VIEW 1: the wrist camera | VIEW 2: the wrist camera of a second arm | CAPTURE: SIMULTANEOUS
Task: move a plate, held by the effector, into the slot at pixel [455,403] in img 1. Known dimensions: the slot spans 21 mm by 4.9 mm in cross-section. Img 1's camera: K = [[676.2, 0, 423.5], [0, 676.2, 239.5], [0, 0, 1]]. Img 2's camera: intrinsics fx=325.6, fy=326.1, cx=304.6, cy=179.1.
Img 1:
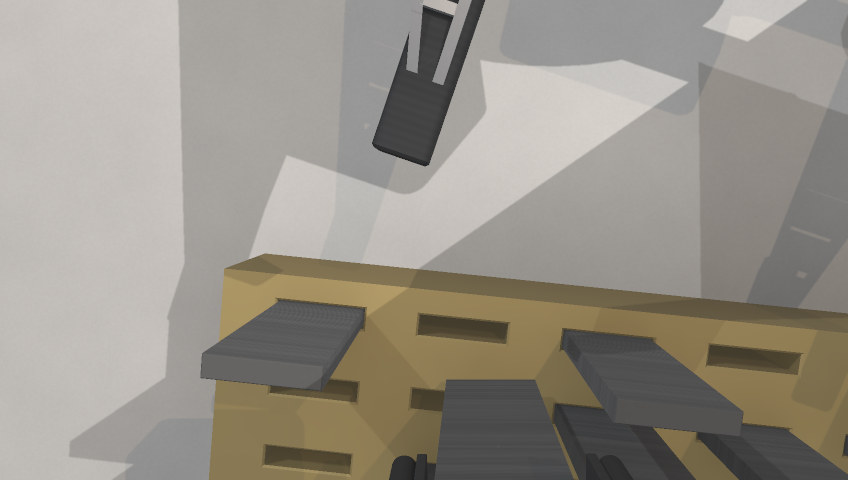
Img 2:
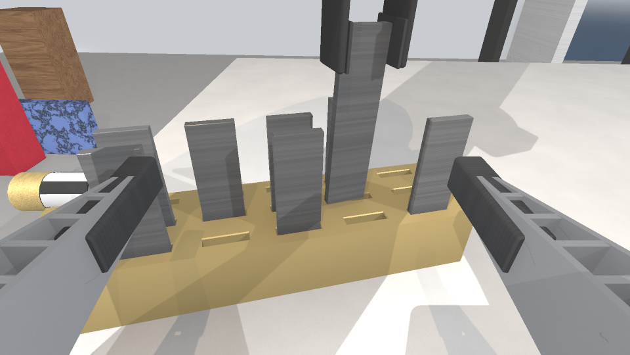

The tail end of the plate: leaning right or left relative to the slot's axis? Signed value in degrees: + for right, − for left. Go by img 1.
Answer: -1
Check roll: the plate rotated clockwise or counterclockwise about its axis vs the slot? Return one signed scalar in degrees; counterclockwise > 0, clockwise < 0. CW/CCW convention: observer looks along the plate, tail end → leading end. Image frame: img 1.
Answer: +7
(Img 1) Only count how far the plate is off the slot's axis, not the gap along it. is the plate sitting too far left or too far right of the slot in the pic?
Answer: too far right
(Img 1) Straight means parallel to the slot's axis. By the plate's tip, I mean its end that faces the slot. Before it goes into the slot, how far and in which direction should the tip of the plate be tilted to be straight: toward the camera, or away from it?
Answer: 2° toward the camera
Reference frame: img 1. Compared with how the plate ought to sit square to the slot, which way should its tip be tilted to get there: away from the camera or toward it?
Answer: Toward it
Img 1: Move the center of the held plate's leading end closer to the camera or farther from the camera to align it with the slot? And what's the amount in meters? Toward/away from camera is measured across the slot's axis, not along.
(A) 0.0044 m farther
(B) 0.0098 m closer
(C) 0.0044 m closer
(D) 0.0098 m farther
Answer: A
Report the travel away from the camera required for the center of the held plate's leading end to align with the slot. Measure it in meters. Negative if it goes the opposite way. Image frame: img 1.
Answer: +0.0044
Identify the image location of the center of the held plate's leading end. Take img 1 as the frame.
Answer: (490, 388)
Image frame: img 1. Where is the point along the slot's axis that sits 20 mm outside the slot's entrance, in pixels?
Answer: (455, 434)
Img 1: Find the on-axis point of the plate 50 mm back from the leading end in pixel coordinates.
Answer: (501, 474)
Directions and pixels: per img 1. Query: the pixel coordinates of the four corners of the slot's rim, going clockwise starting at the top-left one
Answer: (412, 388), (500, 398), (498, 418), (410, 408)
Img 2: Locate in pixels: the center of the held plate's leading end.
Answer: (343, 198)
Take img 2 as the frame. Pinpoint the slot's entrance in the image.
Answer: (352, 197)
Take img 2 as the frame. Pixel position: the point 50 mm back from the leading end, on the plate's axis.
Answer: (355, 106)
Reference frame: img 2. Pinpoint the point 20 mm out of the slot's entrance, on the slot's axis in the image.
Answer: (356, 165)
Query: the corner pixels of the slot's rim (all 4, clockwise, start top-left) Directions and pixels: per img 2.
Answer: (333, 197), (369, 192), (372, 197), (335, 202)
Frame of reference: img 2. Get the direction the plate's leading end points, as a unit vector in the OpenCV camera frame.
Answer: [-0.04, 0.83, 0.55]
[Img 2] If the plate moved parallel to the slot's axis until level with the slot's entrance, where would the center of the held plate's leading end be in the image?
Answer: (343, 205)
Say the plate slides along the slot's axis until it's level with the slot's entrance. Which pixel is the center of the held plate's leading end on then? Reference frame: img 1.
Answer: (489, 382)
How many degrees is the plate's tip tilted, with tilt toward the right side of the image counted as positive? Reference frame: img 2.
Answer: -2°
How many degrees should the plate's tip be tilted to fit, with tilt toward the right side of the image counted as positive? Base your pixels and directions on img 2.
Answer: 2°
